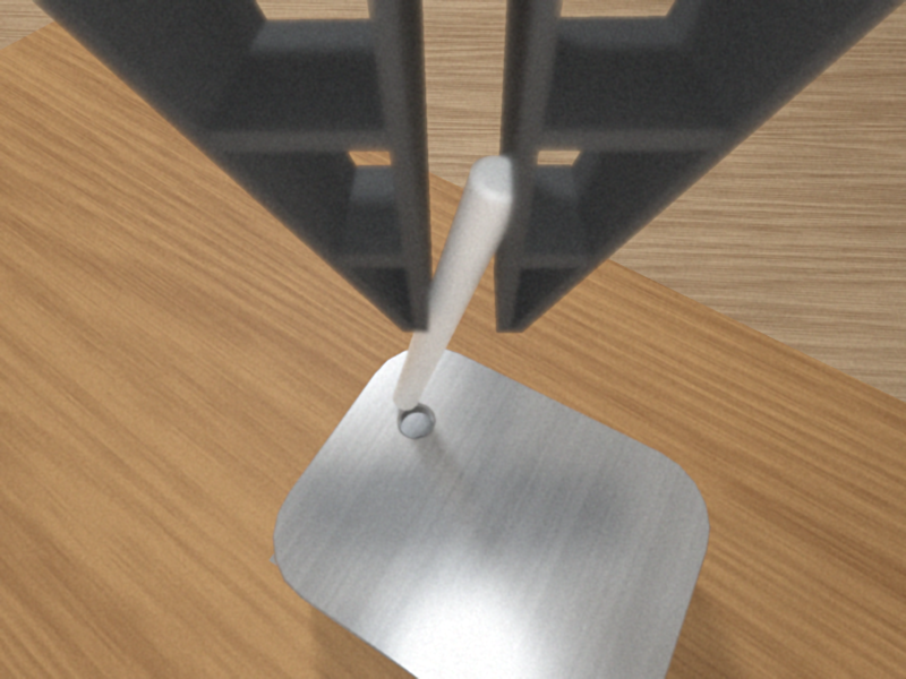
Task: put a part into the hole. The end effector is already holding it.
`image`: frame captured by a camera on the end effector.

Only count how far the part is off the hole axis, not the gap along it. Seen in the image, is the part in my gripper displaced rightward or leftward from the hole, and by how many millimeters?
Leftward, 1 mm

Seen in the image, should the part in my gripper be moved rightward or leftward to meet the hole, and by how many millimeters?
Rightward, 1 mm

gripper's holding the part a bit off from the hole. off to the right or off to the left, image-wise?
to the left

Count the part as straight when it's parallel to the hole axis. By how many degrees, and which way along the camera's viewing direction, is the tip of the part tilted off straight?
10° away from the camera

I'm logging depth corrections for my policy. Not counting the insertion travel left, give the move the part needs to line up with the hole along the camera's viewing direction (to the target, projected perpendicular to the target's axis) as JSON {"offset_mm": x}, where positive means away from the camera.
{"offset_mm": -5}

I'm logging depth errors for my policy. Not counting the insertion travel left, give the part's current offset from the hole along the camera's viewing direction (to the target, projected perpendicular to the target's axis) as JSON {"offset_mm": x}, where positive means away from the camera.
{"offset_mm": 5}

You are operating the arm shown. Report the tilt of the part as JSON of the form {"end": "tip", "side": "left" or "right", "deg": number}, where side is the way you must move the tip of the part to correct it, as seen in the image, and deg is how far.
{"end": "tip", "side": "right", "deg": 11}
